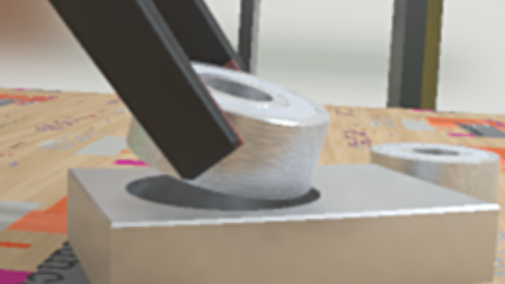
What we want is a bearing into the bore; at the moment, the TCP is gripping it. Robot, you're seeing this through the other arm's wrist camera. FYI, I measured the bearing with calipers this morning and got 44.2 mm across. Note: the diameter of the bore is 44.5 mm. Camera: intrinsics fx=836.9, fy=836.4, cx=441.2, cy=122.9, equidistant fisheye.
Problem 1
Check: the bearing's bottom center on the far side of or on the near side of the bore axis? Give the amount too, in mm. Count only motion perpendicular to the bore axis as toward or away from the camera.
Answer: Unclear from this view: probably between 2.0 mm to the near side and 9.0 mm to the far side. I'd look again from closer, or from another side.
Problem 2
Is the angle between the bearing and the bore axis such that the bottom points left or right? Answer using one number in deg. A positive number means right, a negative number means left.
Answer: -12
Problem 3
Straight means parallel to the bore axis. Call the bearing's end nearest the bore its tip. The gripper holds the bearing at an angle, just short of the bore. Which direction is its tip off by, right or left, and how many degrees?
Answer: Left, 12 degrees
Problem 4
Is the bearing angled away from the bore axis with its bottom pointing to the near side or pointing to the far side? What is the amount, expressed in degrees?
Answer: far side, 8°
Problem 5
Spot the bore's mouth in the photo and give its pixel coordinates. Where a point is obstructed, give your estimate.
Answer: [223, 189]
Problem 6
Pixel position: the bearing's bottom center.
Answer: [219, 160]
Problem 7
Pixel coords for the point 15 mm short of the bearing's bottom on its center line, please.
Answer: [235, 98]
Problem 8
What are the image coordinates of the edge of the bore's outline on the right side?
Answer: [320, 192]
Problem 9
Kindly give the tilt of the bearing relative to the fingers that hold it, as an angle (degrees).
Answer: 52°
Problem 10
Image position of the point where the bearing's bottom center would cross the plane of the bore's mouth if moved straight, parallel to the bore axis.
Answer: [218, 185]
